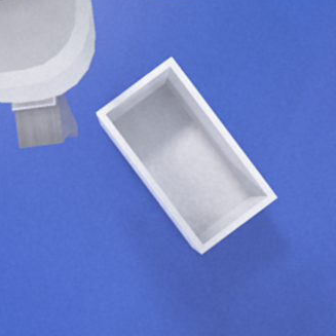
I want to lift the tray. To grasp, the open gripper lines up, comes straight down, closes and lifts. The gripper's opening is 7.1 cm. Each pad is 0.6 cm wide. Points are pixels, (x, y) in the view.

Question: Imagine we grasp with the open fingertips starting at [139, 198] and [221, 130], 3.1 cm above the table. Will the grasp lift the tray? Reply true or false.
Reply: true
